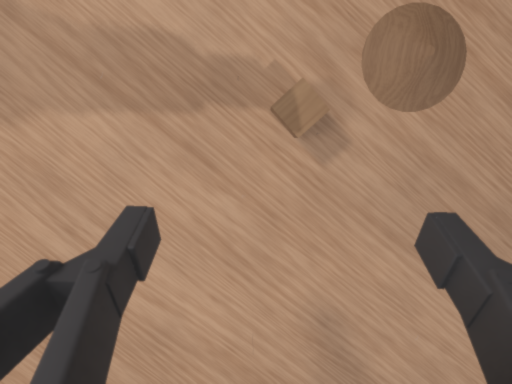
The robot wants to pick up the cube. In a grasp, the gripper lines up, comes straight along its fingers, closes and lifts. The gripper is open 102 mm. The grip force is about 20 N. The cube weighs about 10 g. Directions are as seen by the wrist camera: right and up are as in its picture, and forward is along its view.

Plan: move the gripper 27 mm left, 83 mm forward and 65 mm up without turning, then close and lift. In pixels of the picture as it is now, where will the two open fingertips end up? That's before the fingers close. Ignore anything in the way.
[156, 112] and [311, 114]

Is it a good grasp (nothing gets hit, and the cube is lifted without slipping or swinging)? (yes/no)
no

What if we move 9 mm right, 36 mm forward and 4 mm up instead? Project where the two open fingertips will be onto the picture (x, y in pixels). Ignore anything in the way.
[198, 208] and [400, 213]

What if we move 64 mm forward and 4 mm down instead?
[191, 218] and [362, 222]

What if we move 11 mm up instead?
[158, 195] and [419, 201]

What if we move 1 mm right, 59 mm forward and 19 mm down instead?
[191, 245] and [367, 249]
